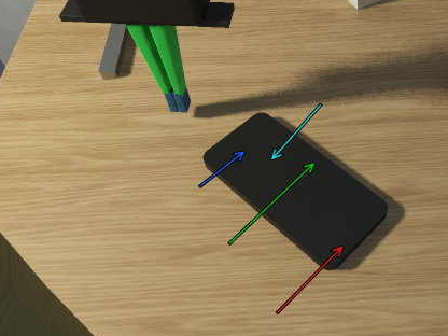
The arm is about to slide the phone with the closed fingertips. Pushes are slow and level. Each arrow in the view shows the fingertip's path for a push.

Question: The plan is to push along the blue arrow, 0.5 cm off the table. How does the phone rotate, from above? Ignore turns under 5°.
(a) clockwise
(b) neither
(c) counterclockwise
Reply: a

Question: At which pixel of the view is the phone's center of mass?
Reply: [292, 183]

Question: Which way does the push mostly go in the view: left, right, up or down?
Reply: right

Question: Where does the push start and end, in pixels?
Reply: From [200, 186] to [243, 152]
